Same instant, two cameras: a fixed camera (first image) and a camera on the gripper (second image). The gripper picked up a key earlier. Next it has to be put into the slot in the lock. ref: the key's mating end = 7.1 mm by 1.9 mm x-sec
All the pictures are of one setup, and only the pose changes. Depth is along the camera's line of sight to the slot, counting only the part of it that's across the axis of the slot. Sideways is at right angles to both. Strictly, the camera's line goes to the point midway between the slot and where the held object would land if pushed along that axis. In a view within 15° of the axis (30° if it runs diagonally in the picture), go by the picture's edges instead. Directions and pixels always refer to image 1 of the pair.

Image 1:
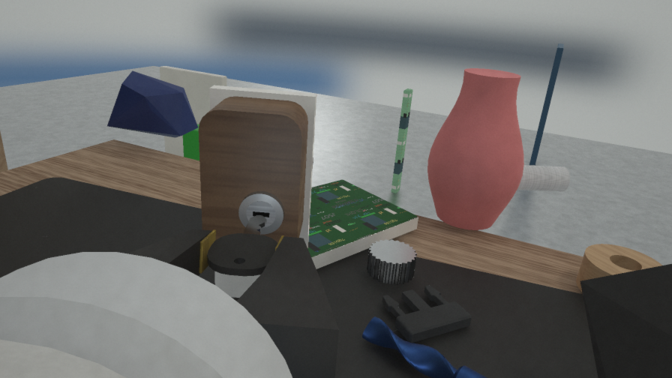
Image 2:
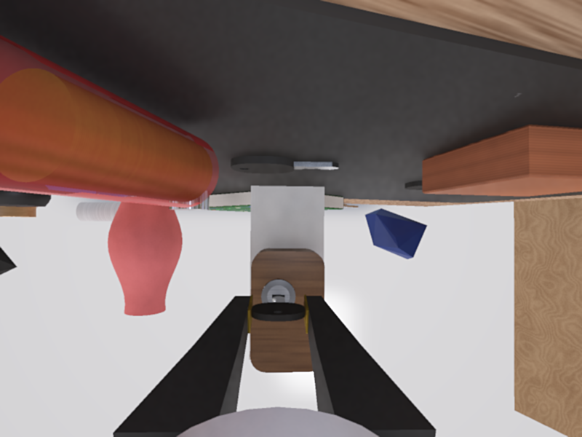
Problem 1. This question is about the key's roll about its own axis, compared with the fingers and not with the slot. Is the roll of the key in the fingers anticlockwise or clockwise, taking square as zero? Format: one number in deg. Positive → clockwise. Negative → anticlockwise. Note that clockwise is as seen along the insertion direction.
0
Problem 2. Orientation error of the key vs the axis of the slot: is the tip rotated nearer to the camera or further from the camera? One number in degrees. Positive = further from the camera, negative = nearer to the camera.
0
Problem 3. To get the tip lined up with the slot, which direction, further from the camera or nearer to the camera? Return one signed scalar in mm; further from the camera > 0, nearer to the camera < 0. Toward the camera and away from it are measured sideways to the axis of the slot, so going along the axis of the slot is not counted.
0
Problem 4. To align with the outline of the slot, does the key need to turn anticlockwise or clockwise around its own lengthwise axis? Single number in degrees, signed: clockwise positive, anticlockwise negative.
0
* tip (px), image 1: (259, 217)
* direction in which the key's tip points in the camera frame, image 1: [0.03, -0.37, 0.93]

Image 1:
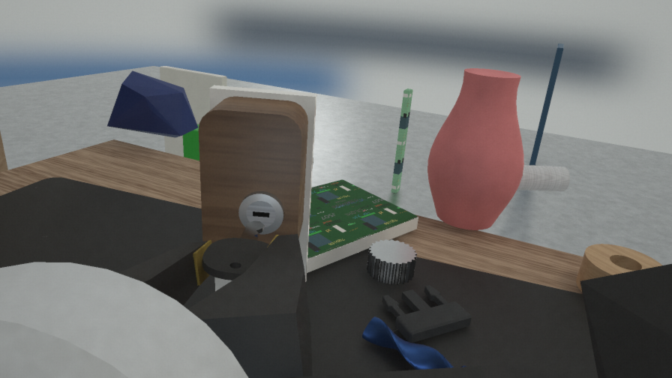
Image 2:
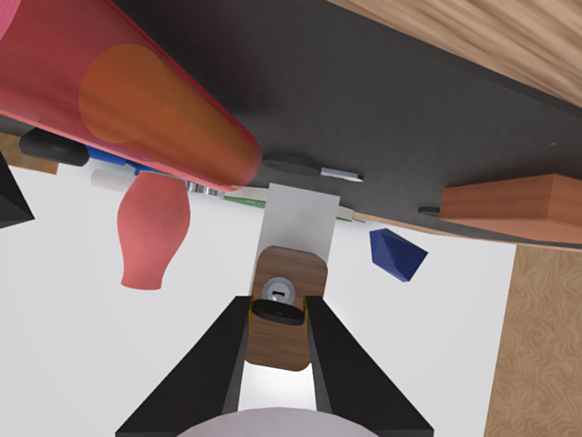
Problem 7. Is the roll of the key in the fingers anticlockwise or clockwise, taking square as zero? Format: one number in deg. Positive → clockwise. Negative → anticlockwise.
13
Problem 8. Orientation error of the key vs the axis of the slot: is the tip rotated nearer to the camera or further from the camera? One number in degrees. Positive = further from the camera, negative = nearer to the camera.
2
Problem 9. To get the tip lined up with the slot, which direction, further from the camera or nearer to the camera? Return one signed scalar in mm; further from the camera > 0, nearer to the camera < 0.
0
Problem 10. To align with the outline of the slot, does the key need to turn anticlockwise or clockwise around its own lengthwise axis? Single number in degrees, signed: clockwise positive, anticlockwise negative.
-3
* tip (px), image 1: (257, 223)
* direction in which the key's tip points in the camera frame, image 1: [0.03, -0.34, 0.94]

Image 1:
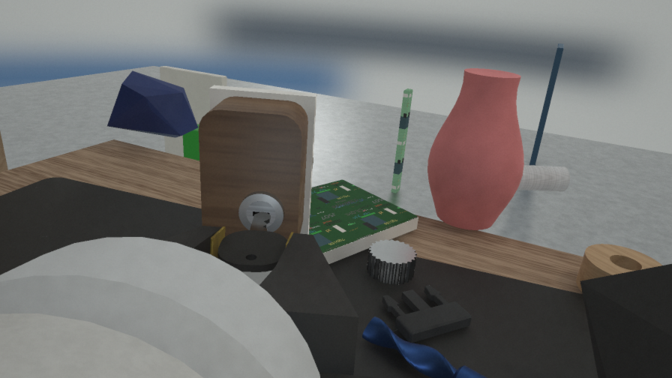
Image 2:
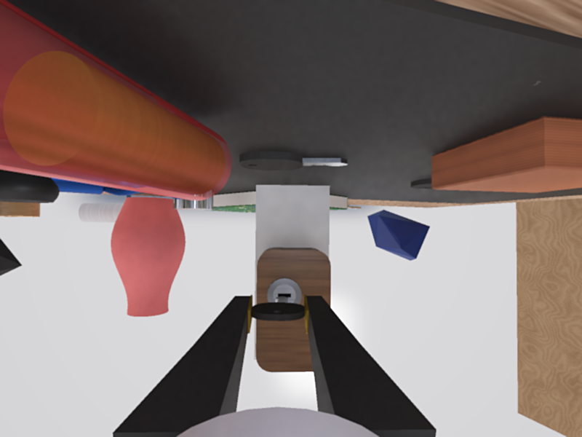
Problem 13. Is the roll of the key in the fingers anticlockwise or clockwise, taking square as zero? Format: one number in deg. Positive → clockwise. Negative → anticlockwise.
0
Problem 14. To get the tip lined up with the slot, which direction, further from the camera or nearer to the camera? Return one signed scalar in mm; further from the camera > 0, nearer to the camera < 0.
2
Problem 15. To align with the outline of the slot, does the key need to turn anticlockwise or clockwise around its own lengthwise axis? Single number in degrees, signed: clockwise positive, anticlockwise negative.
0
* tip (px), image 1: (263, 213)
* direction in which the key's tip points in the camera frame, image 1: [-0.04, -0.38, 0.92]
